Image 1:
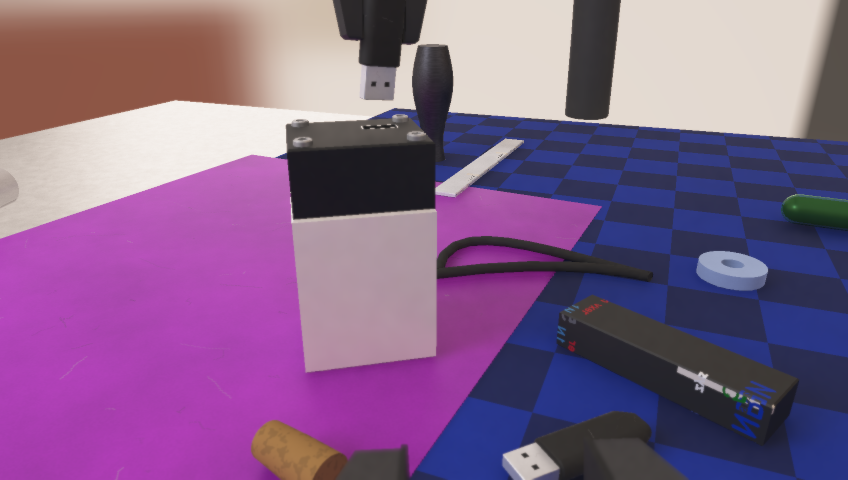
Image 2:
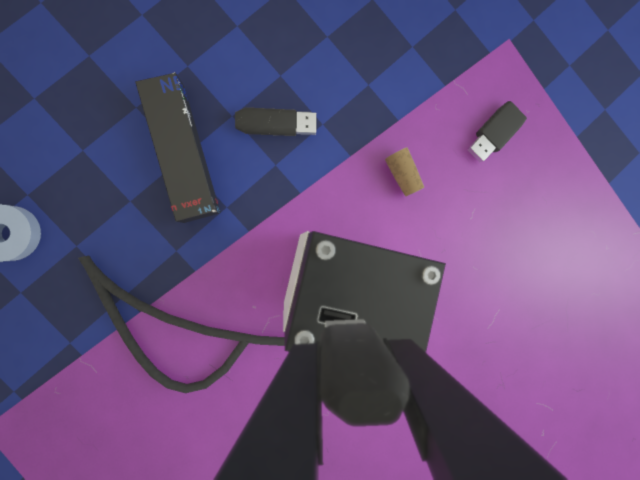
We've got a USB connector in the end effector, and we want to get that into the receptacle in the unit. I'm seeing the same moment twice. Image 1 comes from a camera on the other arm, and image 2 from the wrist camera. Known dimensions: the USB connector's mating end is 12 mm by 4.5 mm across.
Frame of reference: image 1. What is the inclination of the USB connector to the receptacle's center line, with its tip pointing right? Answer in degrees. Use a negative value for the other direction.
-7

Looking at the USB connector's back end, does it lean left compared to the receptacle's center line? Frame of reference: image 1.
No

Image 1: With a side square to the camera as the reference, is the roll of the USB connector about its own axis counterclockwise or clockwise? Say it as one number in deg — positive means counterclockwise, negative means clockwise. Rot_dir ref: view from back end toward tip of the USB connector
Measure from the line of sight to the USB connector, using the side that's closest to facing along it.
25

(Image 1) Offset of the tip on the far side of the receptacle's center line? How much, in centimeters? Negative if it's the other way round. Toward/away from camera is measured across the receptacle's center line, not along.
0.01

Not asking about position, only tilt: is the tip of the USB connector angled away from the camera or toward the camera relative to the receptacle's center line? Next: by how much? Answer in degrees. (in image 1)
1° toward

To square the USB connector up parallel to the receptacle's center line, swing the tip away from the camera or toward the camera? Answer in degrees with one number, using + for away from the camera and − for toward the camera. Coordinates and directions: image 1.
1

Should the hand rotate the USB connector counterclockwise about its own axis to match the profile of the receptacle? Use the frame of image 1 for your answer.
No
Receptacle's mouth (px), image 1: (379, 126)
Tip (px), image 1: (376, 99)
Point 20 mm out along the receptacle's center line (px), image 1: (377, 71)
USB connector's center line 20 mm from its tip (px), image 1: (381, 42)
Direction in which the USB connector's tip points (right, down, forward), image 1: [-0.11, 0.93, 0.36]
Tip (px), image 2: (345, 327)
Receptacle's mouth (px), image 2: (337, 318)
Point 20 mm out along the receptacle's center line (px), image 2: (349, 335)
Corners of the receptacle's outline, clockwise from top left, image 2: (321, 306), (356, 314), (353, 329), (317, 321)
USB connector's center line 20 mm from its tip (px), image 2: (351, 348)
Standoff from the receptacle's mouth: 1.02 cm
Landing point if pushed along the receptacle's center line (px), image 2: (339, 319)
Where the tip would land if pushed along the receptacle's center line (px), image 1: (377, 126)
